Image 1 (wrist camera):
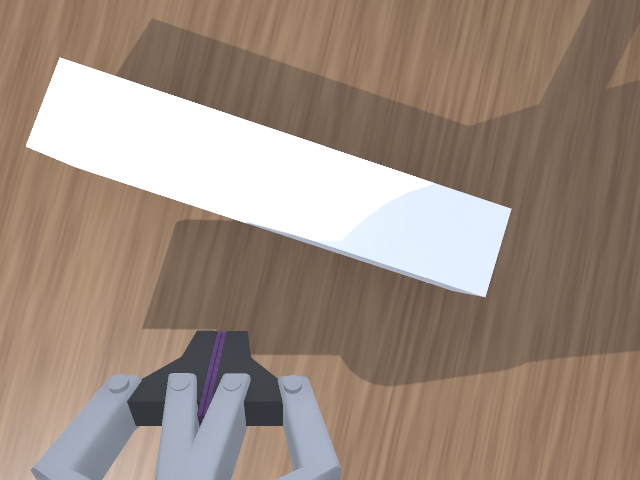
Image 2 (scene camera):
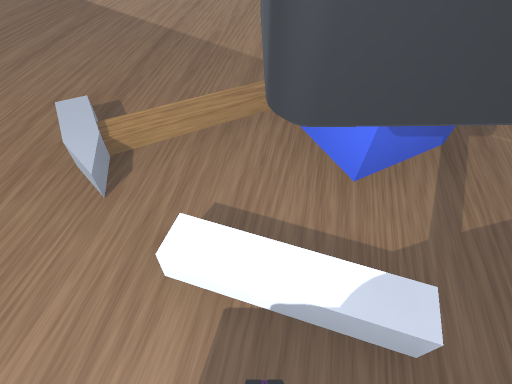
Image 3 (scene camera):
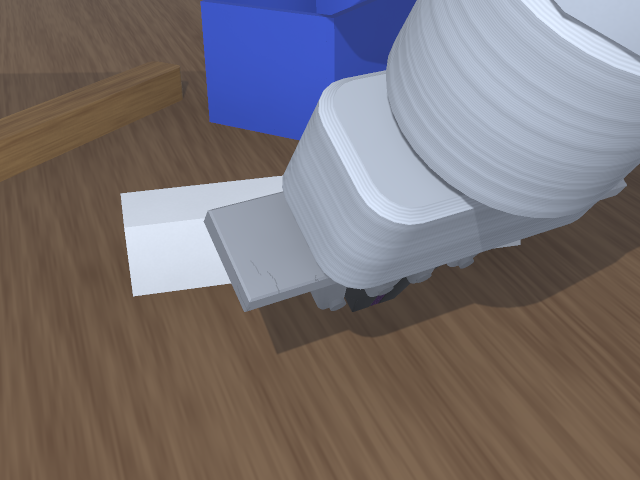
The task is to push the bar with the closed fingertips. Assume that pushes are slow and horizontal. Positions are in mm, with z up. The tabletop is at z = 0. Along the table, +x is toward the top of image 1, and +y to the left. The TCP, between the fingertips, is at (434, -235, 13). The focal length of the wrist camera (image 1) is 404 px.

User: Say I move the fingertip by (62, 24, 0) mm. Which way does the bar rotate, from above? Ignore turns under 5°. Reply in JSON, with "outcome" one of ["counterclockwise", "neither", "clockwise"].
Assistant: {"outcome": "clockwise"}

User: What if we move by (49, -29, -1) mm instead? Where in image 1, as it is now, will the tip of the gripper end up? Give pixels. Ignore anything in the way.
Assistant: (318, 184)
